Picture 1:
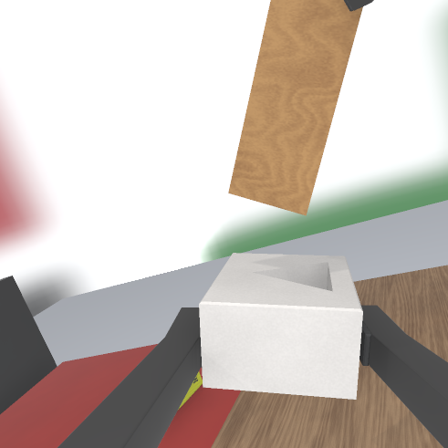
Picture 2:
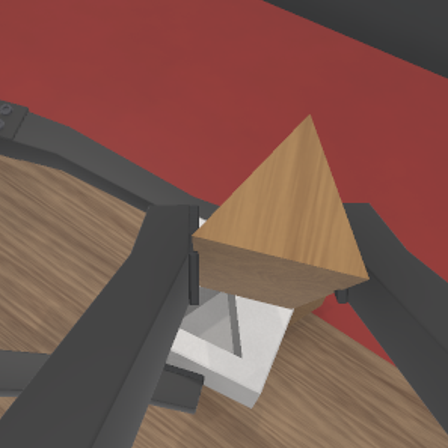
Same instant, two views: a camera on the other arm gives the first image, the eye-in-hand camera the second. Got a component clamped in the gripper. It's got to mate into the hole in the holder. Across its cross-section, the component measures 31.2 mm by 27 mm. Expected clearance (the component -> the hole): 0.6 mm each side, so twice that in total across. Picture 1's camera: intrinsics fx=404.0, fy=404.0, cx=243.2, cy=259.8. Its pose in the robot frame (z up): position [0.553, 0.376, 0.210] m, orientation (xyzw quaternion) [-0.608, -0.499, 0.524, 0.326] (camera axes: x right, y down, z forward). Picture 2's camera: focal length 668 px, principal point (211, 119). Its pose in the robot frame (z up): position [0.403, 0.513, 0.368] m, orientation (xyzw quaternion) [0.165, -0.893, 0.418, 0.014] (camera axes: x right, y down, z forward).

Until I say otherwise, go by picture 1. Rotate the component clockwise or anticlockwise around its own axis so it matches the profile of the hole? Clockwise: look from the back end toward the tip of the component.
Clockwise
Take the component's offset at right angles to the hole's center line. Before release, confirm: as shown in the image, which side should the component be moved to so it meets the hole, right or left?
Right
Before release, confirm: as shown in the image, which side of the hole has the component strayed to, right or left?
Left
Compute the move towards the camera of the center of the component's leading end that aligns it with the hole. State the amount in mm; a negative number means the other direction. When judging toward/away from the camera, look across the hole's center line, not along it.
8.6
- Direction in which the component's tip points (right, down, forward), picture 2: [-0.01, 0.32, 0.95]
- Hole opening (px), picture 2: (209, 312)
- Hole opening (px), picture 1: (303, 274)
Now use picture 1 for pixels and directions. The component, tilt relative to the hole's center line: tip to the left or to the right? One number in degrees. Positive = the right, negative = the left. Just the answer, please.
-13.4
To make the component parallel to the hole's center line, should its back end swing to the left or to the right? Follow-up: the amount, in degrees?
Left, 13.4°
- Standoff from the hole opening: 24.6 mm
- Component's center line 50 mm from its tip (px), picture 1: (310, 62)
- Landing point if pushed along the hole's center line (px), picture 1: (274, 266)
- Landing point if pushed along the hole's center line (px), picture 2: (243, 293)
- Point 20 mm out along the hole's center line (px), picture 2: (212, 294)
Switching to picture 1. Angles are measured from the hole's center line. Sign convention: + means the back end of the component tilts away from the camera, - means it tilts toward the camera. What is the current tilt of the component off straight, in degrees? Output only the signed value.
+3.2
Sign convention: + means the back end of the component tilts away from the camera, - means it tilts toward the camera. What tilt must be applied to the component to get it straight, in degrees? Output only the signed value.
-3.2
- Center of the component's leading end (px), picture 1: (275, 203)
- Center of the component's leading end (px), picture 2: (250, 270)
